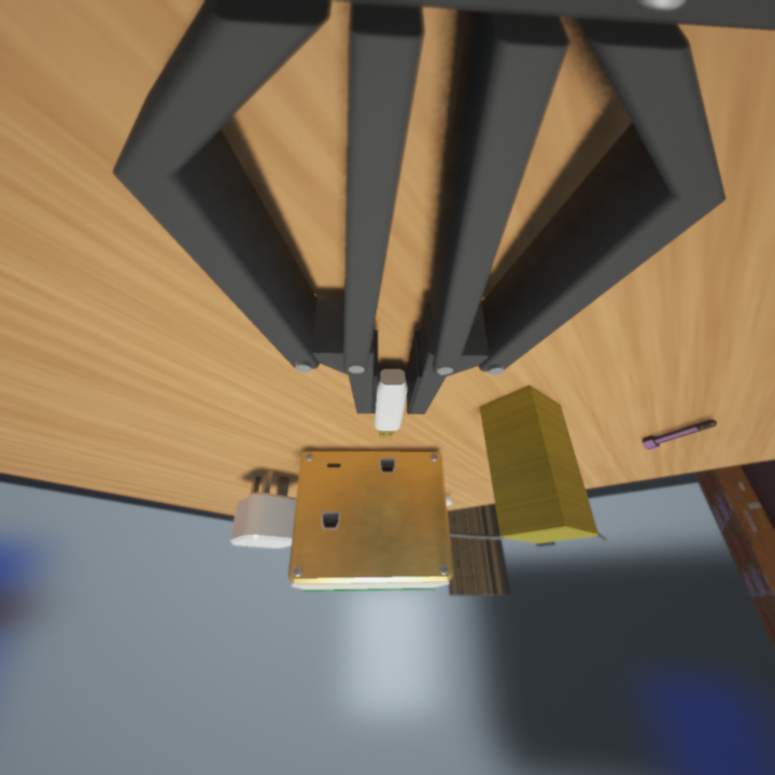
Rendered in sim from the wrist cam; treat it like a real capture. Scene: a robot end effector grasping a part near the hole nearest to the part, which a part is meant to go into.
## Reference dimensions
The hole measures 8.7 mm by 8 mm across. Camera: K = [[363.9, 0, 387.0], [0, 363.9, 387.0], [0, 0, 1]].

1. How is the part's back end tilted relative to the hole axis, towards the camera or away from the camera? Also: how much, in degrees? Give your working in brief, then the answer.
If it were straight, the part would be seen about 24° from end-on
It's seen about 24° from end-on
Its back end leans 24 - 24 = 0°
So: 0°
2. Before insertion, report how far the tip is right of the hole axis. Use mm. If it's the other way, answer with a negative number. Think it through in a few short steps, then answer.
Tip at [386, 431], hole at [387, 465]
Gap along the axis ≈ 44.2 mm
Pushed straight in, it lands at [382, 461]
Its miss has a component of 5.3 px left
Scale that way ≈ 1.63 px/mm
Offset = 5.3 / 1.63 = 3.3 mm
So: -3.3
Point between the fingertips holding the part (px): [390, 393]
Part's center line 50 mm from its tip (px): [392, 379]
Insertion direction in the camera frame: [-0.05, 0.51, 0.86]
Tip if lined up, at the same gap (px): [392, 436]
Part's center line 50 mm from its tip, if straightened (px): [392, 379]
